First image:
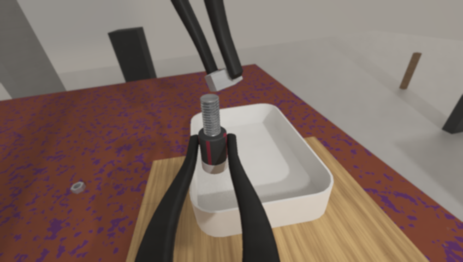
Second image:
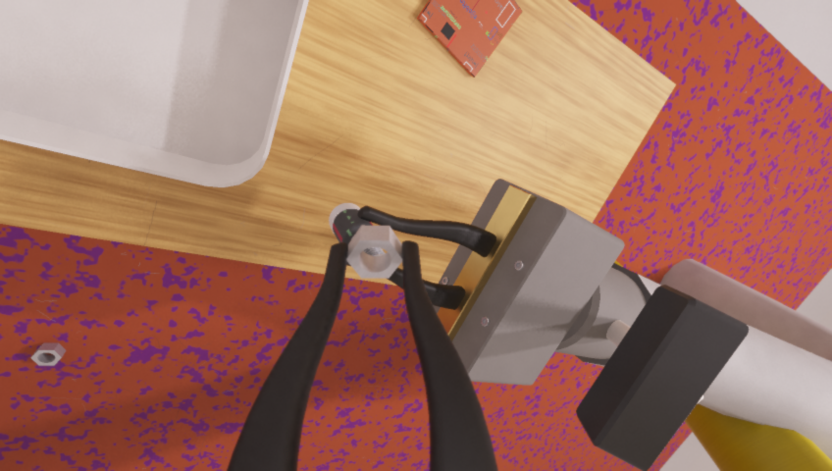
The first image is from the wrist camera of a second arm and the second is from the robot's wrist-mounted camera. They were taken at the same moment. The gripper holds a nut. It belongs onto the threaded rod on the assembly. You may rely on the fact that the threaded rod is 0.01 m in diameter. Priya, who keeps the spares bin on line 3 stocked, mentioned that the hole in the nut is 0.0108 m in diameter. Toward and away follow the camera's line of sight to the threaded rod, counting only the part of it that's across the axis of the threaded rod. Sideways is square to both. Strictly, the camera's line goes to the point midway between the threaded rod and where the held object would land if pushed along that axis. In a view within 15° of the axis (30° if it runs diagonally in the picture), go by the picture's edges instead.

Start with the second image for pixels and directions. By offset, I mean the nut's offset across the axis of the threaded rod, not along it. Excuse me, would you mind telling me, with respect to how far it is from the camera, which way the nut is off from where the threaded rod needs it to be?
Too near the camera
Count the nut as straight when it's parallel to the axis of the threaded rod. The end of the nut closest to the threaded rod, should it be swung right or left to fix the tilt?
It should be swung left.
